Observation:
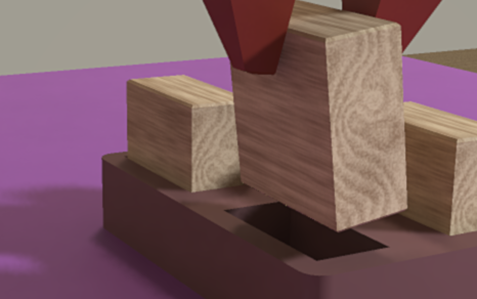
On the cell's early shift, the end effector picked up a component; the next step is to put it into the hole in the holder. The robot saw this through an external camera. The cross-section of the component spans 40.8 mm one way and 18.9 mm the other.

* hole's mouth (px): [302, 227]
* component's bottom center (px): [320, 197]
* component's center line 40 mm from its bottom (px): [309, 27]
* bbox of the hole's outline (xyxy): [223, 199, 390, 261]
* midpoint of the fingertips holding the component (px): [310, 75]
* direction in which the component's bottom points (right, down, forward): [0.08, 0.93, 0.37]
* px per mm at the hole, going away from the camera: 1.3
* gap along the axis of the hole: 0.95 cm
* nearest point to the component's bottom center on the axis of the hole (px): [304, 189]
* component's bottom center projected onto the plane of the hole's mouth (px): [318, 235]
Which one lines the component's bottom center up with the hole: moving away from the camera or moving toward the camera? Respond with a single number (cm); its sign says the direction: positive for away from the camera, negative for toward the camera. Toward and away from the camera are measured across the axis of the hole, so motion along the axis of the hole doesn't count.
0.57
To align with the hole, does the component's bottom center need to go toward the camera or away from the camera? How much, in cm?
away, 0.57 cm
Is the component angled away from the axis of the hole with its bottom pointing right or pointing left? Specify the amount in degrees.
right, 6°
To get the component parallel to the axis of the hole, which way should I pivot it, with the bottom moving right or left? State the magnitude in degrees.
left, 6°
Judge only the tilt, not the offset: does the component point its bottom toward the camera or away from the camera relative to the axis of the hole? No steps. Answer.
away
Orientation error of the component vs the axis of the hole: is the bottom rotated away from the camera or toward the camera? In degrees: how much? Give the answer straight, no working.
away, 5°
